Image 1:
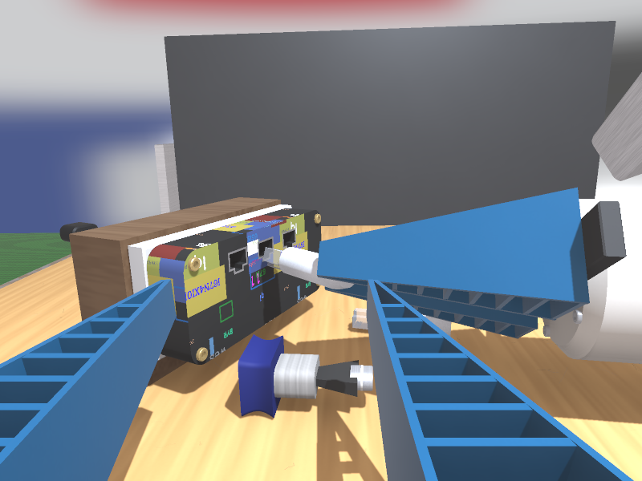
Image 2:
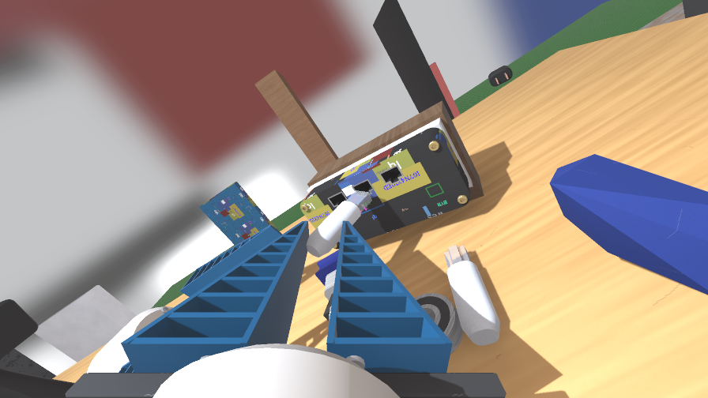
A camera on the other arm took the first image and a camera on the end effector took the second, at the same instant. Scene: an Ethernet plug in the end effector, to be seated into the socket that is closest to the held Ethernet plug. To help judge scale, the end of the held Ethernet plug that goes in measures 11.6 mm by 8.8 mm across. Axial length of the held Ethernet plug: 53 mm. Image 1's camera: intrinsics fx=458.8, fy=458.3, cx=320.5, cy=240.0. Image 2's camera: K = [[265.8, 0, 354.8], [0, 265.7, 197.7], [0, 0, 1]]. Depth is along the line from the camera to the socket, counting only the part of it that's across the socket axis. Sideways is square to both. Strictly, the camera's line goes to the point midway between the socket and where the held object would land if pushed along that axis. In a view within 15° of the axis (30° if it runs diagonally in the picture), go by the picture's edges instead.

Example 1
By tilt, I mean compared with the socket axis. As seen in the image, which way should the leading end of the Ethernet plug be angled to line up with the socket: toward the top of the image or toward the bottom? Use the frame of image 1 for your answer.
bottom
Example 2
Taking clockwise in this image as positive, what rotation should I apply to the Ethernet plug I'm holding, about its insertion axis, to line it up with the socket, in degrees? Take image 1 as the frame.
-19°
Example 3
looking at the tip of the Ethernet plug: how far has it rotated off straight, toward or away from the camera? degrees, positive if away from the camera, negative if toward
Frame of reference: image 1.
+21°
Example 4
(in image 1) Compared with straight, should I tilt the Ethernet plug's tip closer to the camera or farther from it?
Closer to the camera.
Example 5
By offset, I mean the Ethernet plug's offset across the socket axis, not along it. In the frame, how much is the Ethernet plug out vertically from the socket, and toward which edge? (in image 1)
3 mm, toward the bottom edge
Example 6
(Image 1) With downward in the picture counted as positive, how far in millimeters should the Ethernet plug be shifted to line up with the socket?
-3 mm
